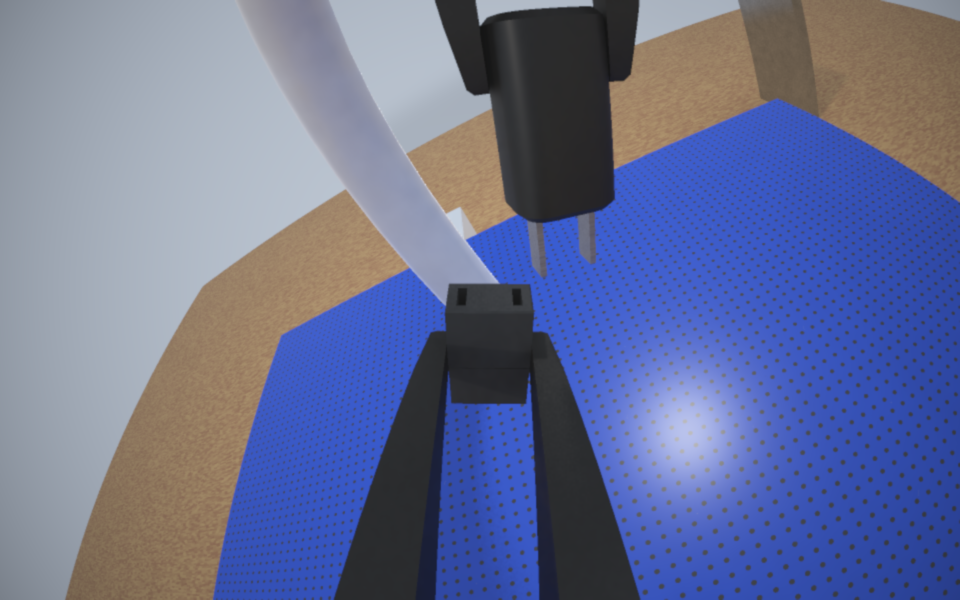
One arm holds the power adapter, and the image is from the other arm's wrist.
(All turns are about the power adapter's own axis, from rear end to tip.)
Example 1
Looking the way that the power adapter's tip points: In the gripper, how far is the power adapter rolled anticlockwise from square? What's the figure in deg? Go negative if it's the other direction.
15

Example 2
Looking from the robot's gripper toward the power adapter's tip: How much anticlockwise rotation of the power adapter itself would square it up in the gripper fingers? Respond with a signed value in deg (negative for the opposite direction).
-15

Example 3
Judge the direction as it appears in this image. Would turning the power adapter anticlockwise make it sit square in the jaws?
no
